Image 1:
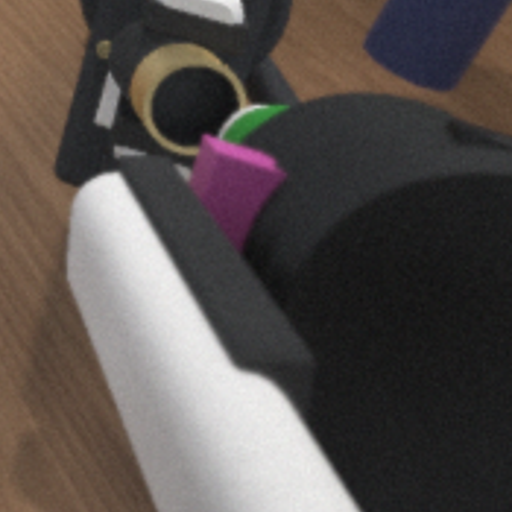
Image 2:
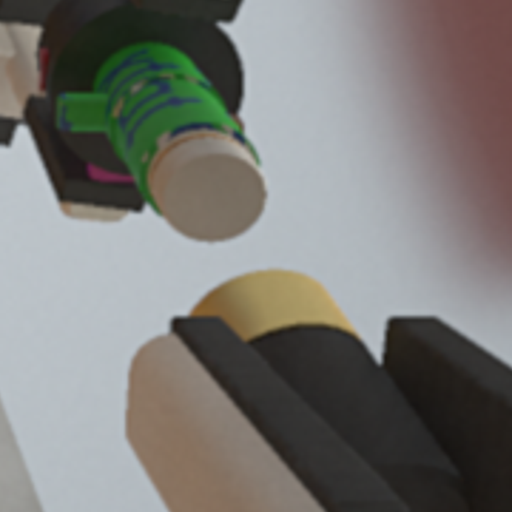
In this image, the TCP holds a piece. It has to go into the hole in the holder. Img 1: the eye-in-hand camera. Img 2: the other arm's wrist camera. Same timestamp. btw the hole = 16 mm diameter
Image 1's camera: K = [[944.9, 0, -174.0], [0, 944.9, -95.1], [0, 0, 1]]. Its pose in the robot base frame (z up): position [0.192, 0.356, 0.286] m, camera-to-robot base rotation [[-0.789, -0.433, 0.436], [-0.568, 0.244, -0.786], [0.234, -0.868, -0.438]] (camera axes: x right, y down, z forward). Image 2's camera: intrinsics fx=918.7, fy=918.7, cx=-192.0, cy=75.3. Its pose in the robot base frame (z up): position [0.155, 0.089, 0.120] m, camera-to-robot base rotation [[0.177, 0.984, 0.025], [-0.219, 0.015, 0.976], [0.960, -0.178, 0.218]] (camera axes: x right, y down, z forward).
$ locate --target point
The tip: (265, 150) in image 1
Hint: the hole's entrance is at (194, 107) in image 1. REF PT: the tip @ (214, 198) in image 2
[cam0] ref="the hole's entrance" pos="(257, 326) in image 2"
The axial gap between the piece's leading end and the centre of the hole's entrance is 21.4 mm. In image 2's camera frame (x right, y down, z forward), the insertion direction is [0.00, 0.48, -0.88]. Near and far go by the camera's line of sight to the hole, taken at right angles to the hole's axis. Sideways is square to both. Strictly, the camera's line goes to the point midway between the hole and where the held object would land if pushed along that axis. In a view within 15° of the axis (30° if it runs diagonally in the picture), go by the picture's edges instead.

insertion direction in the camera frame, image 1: [0.06, -0.16, 0.99]
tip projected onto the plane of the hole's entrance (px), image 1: (218, 101)
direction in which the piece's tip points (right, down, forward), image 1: [0.20, 0.01, 0.98]
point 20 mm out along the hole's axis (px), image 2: (198, 226)
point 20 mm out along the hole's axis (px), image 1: (234, 152)

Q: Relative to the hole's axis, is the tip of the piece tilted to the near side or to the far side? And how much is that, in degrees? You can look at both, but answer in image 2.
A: near side, 13°

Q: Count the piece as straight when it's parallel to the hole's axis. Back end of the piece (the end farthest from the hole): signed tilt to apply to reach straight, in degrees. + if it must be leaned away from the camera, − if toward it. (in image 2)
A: -13°
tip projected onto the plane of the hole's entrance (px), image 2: (281, 302)
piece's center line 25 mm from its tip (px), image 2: (172, 133)

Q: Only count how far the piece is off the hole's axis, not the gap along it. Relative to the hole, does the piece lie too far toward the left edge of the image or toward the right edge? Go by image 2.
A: It lies too far toward the right edge.

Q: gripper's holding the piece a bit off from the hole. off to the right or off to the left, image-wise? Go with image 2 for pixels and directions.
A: to the right

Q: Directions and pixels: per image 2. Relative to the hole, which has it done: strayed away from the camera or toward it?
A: toward

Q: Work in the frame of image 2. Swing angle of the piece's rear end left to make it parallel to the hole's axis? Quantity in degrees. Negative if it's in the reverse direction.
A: 0

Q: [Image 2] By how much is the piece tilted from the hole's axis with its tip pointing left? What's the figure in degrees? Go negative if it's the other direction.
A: 0
